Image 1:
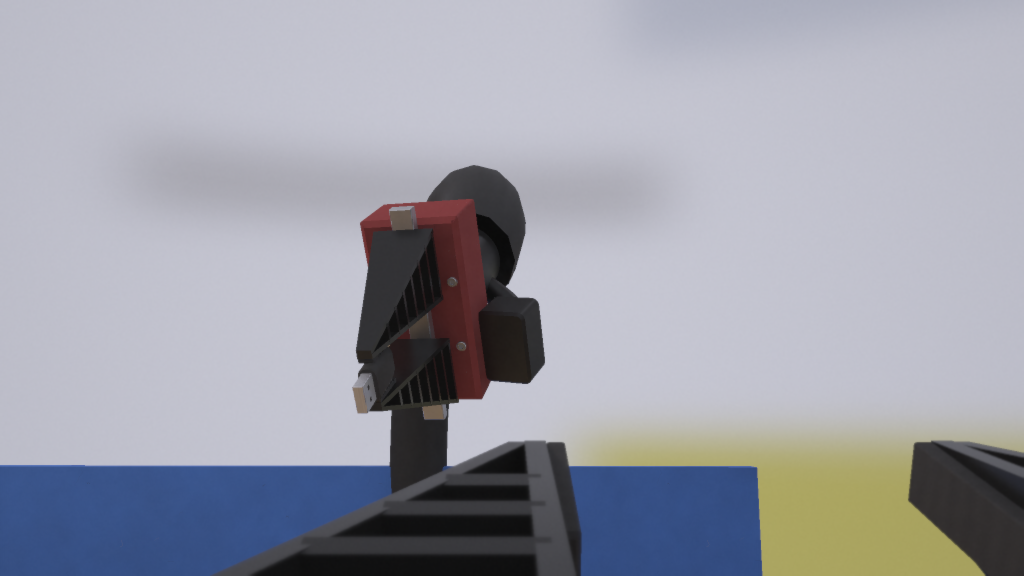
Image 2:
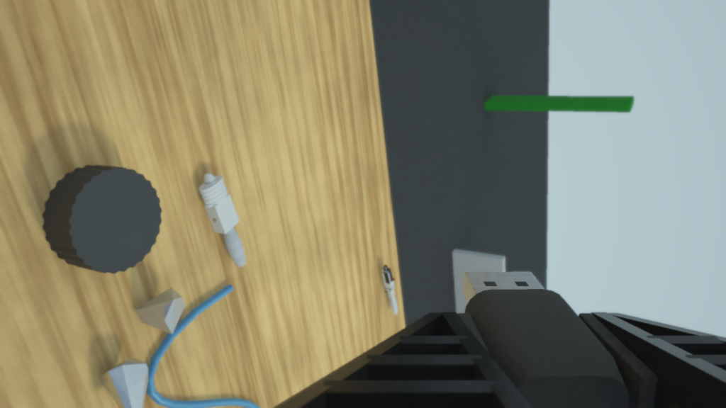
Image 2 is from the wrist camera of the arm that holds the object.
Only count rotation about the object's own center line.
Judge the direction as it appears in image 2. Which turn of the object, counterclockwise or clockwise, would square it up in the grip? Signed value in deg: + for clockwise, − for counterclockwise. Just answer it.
0
